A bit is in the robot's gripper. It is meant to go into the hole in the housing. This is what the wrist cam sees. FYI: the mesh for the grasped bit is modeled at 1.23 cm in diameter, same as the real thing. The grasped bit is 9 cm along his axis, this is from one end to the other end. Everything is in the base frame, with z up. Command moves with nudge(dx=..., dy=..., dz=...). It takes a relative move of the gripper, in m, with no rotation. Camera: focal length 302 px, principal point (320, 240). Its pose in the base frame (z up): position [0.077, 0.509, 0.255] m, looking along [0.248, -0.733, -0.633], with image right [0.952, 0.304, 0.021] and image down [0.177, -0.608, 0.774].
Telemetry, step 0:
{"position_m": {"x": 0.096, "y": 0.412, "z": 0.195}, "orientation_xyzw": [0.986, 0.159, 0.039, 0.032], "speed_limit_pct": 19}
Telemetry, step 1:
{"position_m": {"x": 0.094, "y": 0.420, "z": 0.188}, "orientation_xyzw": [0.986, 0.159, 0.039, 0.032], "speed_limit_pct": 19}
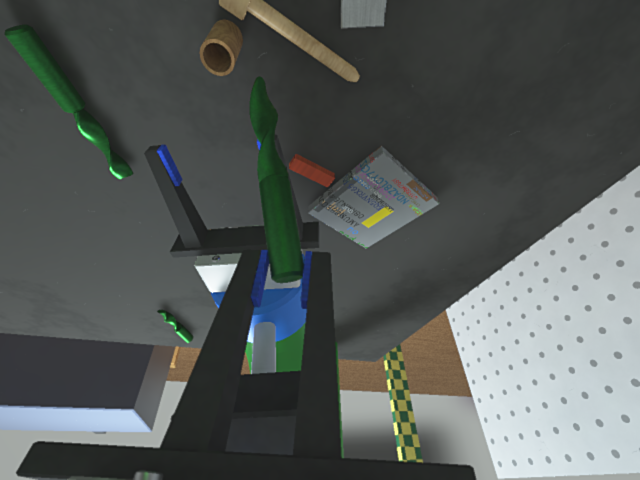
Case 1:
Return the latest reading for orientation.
[0.986, 0.159, 0.039, 0.032]
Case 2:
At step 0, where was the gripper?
{"x": 0.096, "y": 0.412, "z": 0.195}
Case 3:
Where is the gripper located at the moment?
{"x": 0.094, "y": 0.420, "z": 0.188}
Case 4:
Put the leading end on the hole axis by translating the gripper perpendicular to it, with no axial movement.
nudge(dx=-0.021, dy=0.001, dz=0.000)
